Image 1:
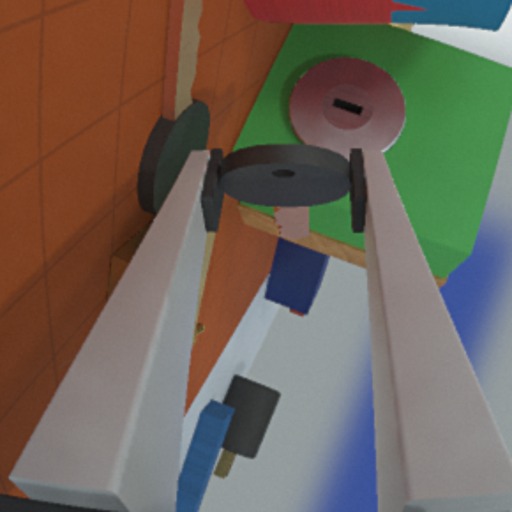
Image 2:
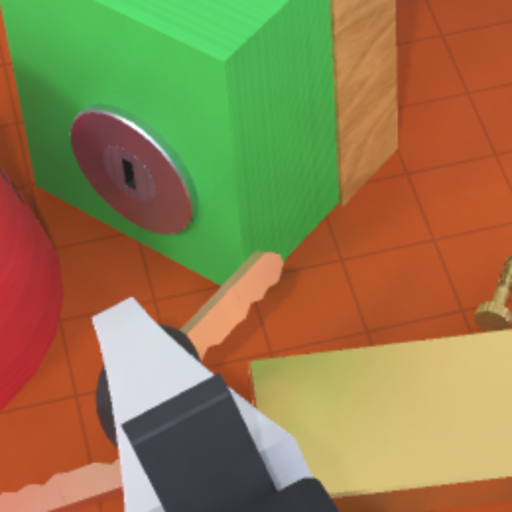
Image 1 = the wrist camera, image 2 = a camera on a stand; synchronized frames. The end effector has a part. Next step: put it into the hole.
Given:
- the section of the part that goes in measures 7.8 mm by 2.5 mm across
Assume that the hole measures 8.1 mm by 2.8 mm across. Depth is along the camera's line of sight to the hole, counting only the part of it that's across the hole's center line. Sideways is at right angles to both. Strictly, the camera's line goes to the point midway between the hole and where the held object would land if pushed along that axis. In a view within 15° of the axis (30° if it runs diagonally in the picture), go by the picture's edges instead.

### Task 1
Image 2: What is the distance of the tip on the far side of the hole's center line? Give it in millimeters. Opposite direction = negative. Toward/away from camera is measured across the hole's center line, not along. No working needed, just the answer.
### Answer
-19.8
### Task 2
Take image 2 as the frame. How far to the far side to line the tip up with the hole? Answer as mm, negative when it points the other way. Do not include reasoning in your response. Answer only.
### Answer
19.8
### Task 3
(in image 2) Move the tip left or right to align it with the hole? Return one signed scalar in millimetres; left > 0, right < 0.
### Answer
32.3
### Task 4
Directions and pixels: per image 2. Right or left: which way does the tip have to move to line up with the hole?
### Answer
left
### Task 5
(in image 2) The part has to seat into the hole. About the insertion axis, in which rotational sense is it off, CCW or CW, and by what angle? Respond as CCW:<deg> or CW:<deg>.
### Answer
CCW:21
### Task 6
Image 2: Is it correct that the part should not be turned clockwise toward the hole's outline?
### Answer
No
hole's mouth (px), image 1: (347, 106)
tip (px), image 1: (293, 233)
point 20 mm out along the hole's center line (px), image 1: (351, 68)
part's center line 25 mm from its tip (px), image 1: (289, 202)
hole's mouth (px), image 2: (129, 174)
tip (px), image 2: (276, 257)
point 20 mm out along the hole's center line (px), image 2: (65, 235)
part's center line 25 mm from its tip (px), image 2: (197, 341)
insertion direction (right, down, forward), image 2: [0.61, -0.59, 0.53]
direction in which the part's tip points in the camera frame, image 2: [0.61, -0.59, 0.53]
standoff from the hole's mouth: 1.1 mm
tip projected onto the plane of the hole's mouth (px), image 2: (280, 253)
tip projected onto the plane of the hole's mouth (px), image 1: (293, 235)
